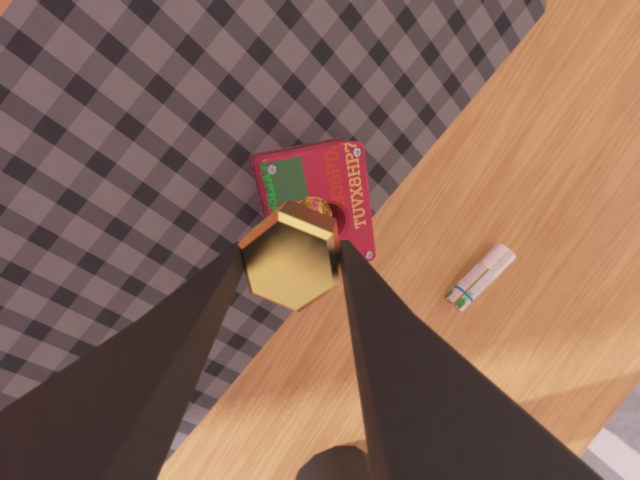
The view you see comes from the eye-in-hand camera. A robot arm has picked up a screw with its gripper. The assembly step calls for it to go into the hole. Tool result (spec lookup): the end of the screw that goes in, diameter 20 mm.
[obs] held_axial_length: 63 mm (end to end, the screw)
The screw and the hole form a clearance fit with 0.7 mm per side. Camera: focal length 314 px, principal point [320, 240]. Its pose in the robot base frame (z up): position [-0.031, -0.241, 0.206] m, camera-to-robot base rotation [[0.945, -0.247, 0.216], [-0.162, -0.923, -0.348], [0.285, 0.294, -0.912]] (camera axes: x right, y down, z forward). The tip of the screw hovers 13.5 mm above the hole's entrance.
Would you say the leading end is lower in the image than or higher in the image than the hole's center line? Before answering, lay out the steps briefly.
Leading end at [312, 215], hole at [329, 222]
Gap along the axis ≈ 13.5 mm
Pushed straight in, it lands at [306, 209]
Its miss has a component of 14.6 px toward the top of the picture
Scale that way ≈ 1.76 px/mm
Offset = 14.6 / 1.76 = 8.3 mm
Final answer: Higher
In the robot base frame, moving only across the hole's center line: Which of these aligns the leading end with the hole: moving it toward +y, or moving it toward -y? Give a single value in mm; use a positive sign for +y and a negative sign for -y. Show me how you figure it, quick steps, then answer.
Move to the right ≈ 13.2 mm, along [0.99, -0.17, 0.00]
Move toward the bottom of the picture ≈ 8.3 mm, along [-0.17, -0.99, 0.00]
y: 13.2 × -0.17 + 8.3 × -0.99 = -10.5 mm
Final answer: -10.5
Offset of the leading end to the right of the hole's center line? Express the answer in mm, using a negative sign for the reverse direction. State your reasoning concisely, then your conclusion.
Leading end at [312, 215], hole at [329, 222]
Gap along the axis ≈ 13.5 mm
Pushed straight in, it lands at [306, 209]
Its miss has a component of 22.9 px to the left
Scale that way ≈ 1.73 px/mm
Offset = 22.9 / 1.73 = 13.2 mm
Final answer: -13.2
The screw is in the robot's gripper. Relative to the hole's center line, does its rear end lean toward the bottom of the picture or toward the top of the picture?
Down
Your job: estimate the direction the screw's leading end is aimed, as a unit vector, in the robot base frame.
[0.39, -0.03, -0.92]
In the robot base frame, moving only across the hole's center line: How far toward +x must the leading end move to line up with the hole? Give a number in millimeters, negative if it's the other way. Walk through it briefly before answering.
Move to the right ≈ 13.2 mm, along [0.99, -0.17, 0.00]
Move toward the bottom of the picture ≈ 8.3 mm, along [-0.17, -0.99, 0.00]
x: 13.2 × 0.99 + 8.3 × -0.17 = 11.7 mm
Final answer: 11.7
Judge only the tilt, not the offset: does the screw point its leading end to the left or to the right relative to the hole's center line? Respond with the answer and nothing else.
Right
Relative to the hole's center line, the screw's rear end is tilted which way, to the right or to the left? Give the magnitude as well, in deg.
Left, 23°
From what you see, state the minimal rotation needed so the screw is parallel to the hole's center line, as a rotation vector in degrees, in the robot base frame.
[2, 23, 0]
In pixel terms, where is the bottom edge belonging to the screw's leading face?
[313, 232]
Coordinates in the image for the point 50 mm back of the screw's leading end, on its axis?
[295, 252]
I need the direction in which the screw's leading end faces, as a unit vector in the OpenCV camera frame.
[0.11, -0.34, 0.93]
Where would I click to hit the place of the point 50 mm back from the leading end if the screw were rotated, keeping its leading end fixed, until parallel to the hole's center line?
[349, 245]
